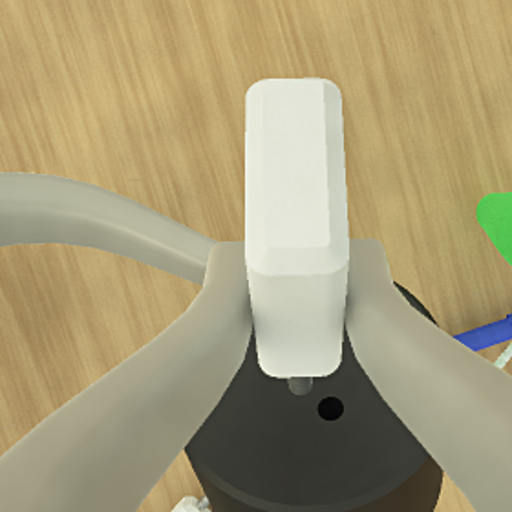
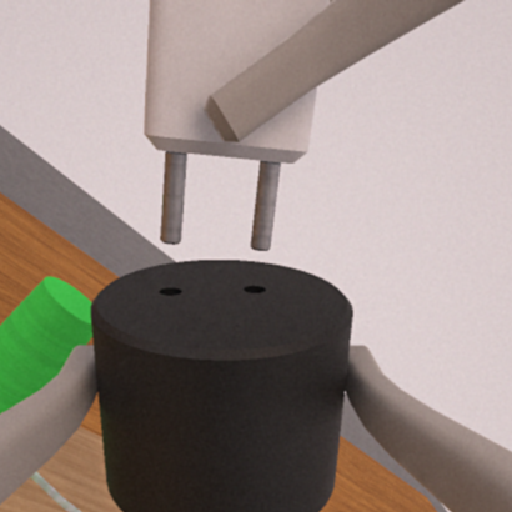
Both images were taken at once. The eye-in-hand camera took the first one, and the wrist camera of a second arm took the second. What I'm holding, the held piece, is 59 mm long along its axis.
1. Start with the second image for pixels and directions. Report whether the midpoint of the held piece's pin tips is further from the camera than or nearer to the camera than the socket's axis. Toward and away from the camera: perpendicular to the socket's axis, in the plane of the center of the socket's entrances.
Nearer
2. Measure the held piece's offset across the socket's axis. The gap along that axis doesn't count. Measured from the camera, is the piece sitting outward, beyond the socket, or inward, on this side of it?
Inward
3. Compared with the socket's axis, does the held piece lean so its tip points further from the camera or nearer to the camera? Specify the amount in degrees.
Nearer, 5°
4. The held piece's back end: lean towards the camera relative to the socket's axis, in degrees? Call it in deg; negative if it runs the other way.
-5
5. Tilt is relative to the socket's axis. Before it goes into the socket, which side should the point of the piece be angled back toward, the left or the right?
It should be angled back toward the right.
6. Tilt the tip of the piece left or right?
Right
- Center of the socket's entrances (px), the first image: (329, 365)
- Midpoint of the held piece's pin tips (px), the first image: (299, 338)
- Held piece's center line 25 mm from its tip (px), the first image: (297, 277)
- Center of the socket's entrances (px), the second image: (212, 290)
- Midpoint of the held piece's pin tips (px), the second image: (215, 246)
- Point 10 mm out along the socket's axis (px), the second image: (212, 247)
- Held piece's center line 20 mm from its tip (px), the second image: (225, 145)
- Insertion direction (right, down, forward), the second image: [-0.02, 0.89, 0.46]
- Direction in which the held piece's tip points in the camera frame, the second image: [-0.11, 0.92, 0.38]
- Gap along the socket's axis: 11.7 mm
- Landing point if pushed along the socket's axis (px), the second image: (215, 298)
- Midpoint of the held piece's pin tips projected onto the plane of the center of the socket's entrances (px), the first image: (304, 367)
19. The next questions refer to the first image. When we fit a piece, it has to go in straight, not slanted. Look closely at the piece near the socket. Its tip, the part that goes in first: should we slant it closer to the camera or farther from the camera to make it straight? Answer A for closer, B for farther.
A
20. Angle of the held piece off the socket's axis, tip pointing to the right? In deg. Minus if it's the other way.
-4
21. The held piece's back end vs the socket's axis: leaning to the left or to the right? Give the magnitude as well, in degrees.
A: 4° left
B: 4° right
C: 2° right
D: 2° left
B
